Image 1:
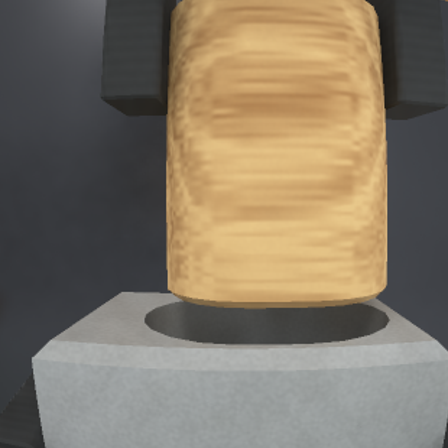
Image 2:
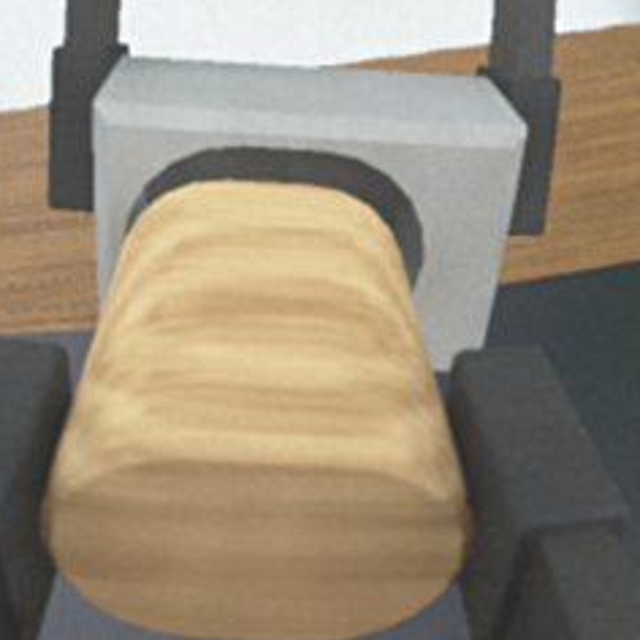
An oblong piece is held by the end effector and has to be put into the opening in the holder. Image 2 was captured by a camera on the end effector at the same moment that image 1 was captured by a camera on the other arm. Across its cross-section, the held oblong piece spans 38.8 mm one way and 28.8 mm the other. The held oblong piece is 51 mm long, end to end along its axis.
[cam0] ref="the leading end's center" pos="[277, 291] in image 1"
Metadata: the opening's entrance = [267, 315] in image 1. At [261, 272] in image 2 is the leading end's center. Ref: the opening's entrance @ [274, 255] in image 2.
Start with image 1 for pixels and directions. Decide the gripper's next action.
It's lined up and straight, so slide it straight in.
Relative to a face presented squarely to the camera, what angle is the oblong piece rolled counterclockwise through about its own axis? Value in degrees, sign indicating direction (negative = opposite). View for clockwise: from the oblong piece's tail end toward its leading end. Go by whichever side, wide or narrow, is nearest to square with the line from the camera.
+4
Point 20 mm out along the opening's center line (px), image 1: [267, 203]
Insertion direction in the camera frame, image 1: [0.00, 1.00, 0.02]
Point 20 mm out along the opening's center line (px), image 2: [274, 336]
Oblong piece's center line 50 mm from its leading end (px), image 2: [256, 555]
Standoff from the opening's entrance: 4.4 mm
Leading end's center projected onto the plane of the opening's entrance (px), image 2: [262, 256]
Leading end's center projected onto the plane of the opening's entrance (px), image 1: [276, 315]
